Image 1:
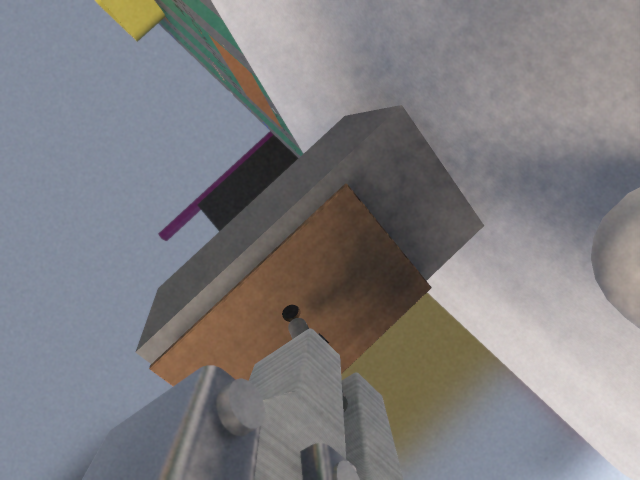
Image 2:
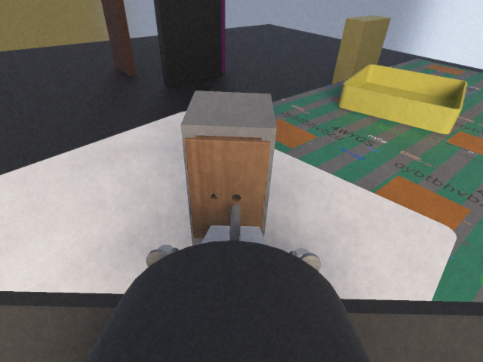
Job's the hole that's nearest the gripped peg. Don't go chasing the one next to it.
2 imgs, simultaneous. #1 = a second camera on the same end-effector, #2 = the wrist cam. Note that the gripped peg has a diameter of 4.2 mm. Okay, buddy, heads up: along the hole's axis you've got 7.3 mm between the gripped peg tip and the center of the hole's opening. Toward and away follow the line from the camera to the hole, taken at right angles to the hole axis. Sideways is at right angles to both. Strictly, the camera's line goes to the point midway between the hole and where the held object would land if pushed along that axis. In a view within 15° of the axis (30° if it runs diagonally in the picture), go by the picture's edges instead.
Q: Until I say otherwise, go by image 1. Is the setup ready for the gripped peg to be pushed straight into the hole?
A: Yes. It's lined up and straight, so guide it straight in.
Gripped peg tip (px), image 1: (297, 326)
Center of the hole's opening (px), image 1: (291, 313)
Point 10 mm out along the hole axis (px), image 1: (300, 332)
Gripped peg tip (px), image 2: (236, 207)
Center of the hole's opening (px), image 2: (236, 197)
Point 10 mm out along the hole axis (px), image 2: (235, 211)
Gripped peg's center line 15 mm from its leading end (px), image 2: (235, 230)
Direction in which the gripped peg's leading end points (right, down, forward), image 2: [0.01, -0.59, 0.81]
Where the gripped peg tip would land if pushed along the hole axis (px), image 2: (236, 197)
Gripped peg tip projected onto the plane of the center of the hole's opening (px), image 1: (291, 313)
